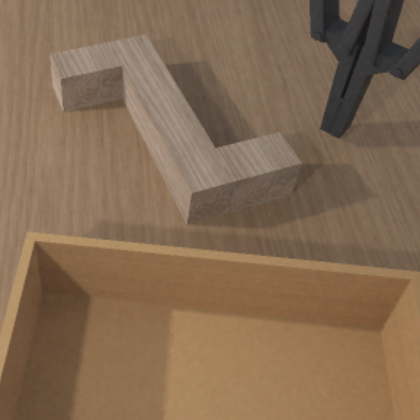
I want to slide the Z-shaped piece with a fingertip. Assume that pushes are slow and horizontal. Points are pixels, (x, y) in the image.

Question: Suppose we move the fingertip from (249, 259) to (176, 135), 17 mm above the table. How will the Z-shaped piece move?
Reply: It slides along with almost no turn.
